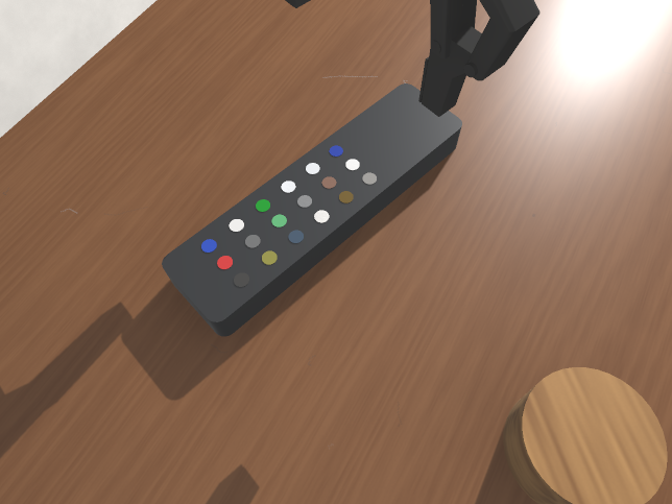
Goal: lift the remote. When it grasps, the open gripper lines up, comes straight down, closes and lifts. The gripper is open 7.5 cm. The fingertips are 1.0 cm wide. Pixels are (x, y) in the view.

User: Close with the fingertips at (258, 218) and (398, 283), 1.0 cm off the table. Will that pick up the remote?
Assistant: No.
